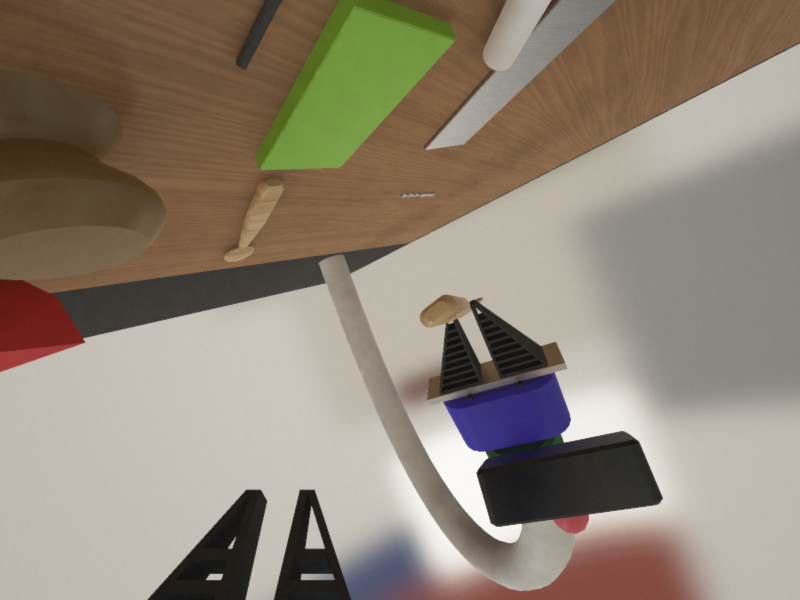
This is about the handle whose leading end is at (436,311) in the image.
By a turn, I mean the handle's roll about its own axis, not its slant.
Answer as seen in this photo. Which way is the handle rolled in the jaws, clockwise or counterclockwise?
Counterclockwise

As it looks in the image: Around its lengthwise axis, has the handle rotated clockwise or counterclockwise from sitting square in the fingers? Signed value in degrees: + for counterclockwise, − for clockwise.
18

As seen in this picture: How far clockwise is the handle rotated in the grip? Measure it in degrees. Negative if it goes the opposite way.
-18
